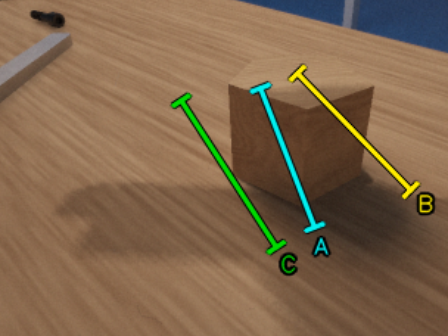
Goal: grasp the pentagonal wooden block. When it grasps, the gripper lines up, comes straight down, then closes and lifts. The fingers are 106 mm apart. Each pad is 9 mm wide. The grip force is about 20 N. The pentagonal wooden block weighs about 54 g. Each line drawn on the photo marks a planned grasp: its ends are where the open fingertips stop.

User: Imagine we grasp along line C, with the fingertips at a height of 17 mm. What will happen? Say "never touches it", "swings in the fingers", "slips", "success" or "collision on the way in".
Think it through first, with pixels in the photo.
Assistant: Open fingertips: (181, 100) and (276, 247)
Way in: clear.
Between the pads: nothing. They close 4 mm to the side of it.
Answer: never touches it
